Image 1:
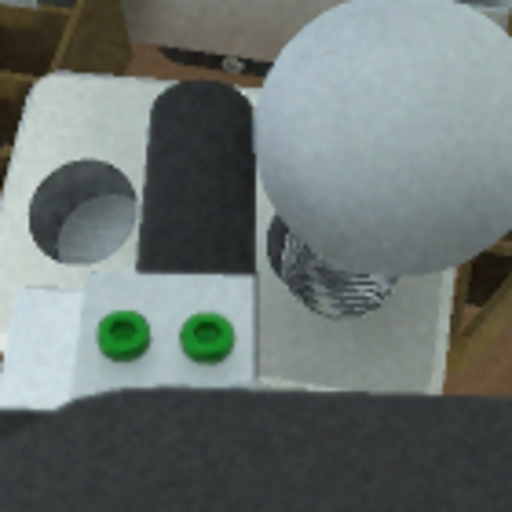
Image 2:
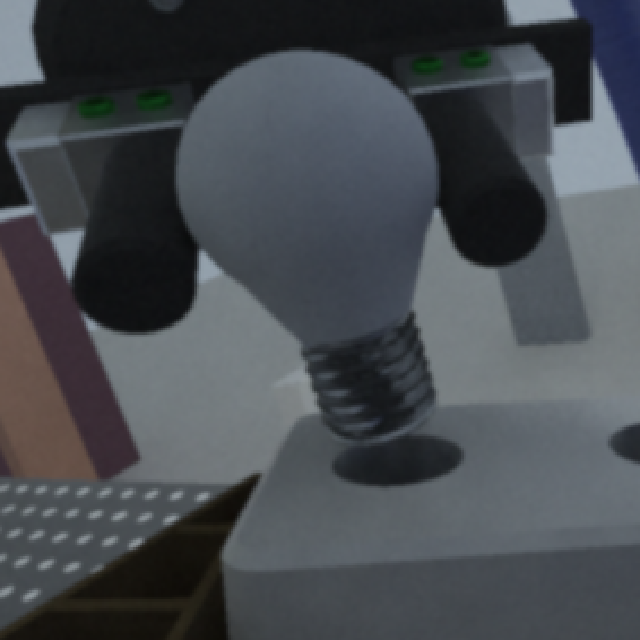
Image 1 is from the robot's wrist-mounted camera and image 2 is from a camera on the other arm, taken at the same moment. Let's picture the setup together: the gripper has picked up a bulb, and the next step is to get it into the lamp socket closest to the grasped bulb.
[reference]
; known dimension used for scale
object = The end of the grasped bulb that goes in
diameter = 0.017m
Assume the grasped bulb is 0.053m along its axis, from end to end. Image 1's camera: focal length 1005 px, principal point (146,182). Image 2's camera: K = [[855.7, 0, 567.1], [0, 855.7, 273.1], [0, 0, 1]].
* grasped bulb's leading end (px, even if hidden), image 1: (336,269)
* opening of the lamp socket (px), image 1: (326,241)
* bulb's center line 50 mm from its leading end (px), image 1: (425,67)
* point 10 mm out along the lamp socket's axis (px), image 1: (324,220)
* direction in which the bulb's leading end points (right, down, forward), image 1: [-0.02, 0.50, 0.87]
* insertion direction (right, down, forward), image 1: [0.20, 0.36, 0.91]
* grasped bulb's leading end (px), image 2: (383,416)
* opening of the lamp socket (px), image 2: (399,458)
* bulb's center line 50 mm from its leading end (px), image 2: (282,80)
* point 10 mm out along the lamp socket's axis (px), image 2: (395,391)
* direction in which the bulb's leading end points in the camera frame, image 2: [0.17, 0.91, 0.38]
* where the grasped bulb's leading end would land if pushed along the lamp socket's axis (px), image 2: (385,445)
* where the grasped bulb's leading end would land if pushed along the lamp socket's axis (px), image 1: (337,277)

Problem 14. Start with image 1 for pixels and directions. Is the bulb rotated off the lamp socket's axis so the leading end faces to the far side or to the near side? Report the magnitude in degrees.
near side, 8°

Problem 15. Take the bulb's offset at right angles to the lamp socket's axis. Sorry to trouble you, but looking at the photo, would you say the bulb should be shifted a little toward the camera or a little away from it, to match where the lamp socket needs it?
away

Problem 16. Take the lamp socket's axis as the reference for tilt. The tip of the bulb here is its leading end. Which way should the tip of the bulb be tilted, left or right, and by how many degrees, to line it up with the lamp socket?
Right, 13 degrees

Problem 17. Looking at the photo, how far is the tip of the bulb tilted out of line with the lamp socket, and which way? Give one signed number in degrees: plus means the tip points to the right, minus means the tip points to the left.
-13°

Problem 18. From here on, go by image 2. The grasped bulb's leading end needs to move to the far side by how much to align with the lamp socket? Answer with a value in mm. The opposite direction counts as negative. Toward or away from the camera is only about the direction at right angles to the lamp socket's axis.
-5.6

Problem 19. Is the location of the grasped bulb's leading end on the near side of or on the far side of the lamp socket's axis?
far side

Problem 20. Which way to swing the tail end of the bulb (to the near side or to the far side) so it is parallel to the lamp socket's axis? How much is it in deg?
far side, 10°

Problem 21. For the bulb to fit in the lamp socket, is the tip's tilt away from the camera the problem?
Yes

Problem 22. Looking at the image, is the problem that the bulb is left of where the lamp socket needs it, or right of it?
It's left of it.
